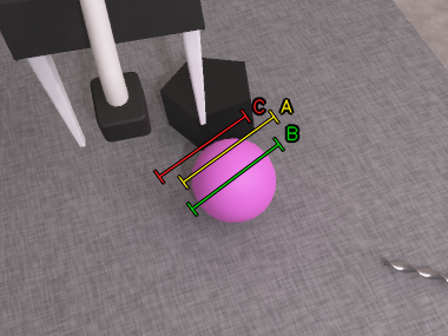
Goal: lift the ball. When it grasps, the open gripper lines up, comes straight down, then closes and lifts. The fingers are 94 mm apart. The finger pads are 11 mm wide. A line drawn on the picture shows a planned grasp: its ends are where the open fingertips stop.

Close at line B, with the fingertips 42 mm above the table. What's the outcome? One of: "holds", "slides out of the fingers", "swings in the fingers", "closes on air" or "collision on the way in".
holds
